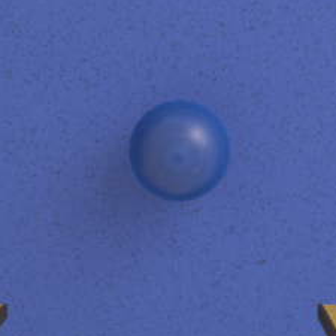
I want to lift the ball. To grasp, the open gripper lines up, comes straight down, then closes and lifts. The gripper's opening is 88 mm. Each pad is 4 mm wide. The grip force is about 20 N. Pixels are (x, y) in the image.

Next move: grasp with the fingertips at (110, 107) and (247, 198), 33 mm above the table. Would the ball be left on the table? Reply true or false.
false
